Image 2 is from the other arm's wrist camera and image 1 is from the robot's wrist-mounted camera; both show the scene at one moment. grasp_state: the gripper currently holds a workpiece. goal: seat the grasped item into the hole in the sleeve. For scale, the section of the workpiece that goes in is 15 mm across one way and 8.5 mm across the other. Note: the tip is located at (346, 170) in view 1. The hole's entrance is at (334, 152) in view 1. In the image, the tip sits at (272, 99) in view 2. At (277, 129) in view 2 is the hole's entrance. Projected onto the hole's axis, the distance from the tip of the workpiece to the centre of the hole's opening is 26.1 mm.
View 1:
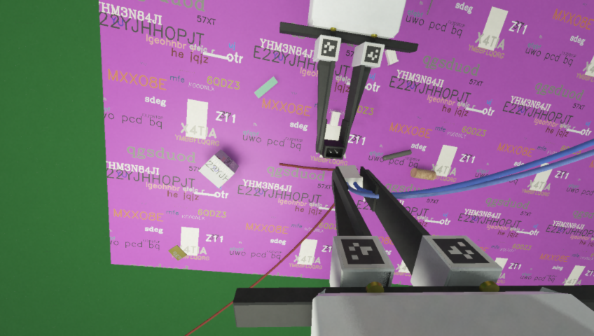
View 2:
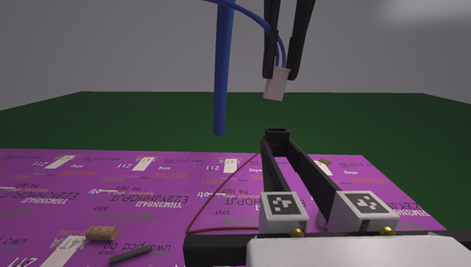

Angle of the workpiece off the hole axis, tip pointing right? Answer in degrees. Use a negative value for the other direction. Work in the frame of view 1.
9
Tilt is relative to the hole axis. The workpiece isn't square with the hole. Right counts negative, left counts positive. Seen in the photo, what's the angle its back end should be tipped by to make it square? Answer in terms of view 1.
-9°
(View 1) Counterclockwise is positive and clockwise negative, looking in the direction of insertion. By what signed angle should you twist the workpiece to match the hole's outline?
-10°
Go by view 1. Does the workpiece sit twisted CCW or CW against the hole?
It sits twisted 10° CCW.
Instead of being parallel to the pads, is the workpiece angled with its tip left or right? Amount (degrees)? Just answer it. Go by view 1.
5° right
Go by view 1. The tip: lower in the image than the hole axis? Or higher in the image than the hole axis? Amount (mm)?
6.3 mm lower
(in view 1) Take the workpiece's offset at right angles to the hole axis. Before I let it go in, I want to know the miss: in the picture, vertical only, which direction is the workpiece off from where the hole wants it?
Down
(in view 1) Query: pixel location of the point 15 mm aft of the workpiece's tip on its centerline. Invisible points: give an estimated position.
(348, 177)
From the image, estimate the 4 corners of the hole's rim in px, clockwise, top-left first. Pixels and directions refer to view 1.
(327, 147), (343, 149), (341, 158), (325, 156)
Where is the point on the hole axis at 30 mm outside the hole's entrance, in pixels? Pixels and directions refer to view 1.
(343, 165)
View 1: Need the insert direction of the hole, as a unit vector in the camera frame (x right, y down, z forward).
[-0.08, -0.39, 0.92]
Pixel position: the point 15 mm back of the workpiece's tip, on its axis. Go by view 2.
(276, 81)
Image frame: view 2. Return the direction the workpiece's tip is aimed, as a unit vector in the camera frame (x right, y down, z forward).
[-0.17, 0.94, 0.31]
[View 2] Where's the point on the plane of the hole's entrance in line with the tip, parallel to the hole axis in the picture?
(270, 128)
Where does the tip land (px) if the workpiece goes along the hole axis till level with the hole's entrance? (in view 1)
(338, 159)
